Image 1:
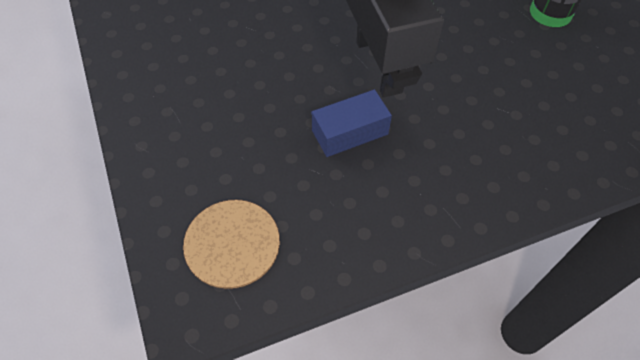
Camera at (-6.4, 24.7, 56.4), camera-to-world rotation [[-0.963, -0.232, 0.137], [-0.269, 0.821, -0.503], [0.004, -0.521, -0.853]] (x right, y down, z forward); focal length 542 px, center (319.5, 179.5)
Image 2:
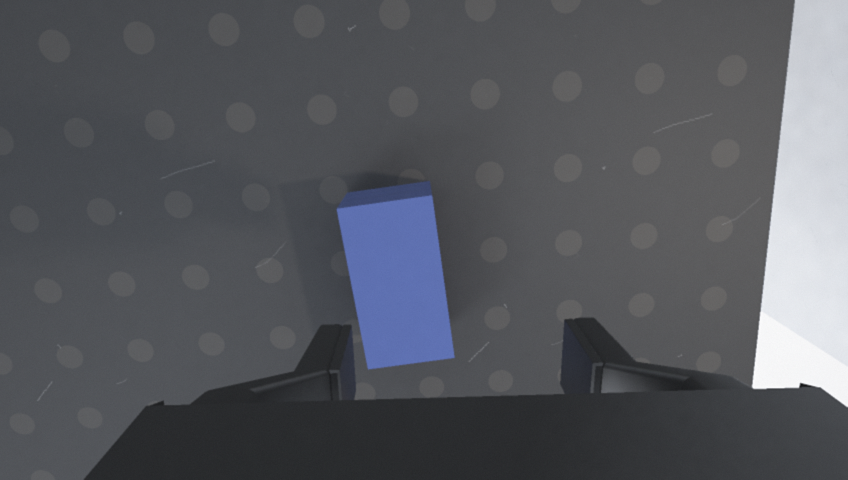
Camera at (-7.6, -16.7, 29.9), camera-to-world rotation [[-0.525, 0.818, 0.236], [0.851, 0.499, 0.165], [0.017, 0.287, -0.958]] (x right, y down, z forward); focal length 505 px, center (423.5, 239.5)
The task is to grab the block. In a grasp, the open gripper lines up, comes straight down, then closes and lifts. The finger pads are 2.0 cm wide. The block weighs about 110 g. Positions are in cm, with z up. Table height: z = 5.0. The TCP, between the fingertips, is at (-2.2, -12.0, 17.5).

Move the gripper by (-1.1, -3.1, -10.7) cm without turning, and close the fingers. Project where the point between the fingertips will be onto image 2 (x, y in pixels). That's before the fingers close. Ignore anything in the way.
(396, 189)

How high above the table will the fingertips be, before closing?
1.8 cm

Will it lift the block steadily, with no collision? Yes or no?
Yes

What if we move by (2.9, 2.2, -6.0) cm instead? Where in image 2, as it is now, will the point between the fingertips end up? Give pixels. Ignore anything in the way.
(453, 361)

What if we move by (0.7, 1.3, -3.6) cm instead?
(470, 333)

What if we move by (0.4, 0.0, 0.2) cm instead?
(451, 367)

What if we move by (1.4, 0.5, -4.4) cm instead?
(440, 329)

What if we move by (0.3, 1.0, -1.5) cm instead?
(475, 351)

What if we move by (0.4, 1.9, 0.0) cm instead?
(505, 396)

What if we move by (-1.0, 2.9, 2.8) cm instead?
(599, 439)

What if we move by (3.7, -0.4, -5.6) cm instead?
(389, 349)
